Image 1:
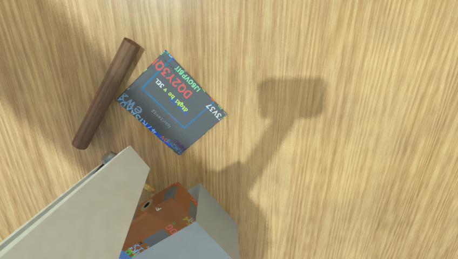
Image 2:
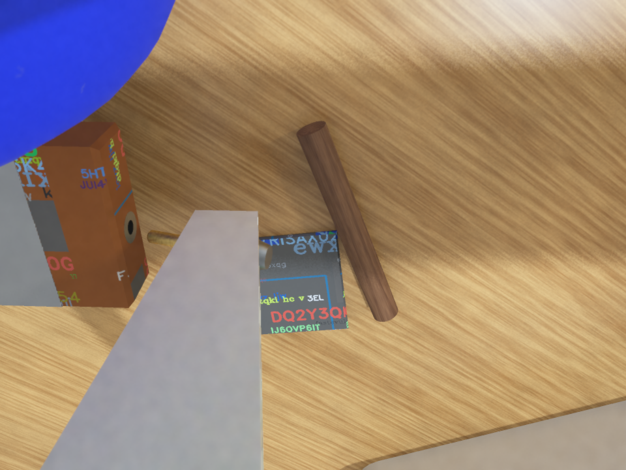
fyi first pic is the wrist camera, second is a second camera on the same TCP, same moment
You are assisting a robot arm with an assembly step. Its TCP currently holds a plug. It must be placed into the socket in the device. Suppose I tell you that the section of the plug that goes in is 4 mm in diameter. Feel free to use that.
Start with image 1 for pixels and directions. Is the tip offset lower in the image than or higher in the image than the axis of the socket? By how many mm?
higher, 7.7 mm
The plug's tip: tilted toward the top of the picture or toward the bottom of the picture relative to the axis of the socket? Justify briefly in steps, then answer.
Tip at x=152, y=192
30 mm back along its center line: x=117, y=164
If it were straight, that would be at x=119, y=158
The difference has a component of 5.7 px toward the bottom of the picture
At about 1.84 px/mm, that's 5.7 / 1.84 = 3.1 mm
Its tail end leans asin(3.1 / 30) = 6° that way, so its tip points toward the top of the picture
Answer: up
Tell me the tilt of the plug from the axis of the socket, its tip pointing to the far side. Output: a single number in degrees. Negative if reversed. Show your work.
If it were straight, the plug would be seen about 70° from end-on
It's seen about 59° from end-on
Its tail end leans 70 - 59 = 11° to the near side, so its tip points to the far side
Answer: 11
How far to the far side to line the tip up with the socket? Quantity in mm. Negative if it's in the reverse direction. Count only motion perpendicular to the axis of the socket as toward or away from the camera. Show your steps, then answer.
Image 1: tip at x=152, y=192, socket at x=146, y=204
Image 2: tip at x=149, y=236, socket at x=130, y=227
Let g be the gap along the axis, d the offset away from image 1's camera, and s the offset downward in image 1
s ≈ -7.7 mm
In image 1 it looks 2.9 mm out along the axis: 0.94 g + 0.35 d + 0.01 s = 2.9
In image 2 it looks 2.5 mm across the axis (down is positive): -0.93 d - 0.38 s = 2.5
Solving: g = 3.0 mm, d = 0.5 mm
Answer: -0.5
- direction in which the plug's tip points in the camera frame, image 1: [0.52, 0.66, 0.54]
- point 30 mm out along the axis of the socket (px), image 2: x=232, y=229
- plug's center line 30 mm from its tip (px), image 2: x=241, y=252
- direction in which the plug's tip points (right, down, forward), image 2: [-0.97, -0.16, 0.20]
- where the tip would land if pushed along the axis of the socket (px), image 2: x=139, y=235
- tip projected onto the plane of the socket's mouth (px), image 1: x=156, y=195
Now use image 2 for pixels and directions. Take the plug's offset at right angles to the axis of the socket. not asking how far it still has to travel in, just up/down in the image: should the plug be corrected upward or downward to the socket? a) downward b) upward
b
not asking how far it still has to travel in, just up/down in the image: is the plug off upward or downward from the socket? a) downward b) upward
a
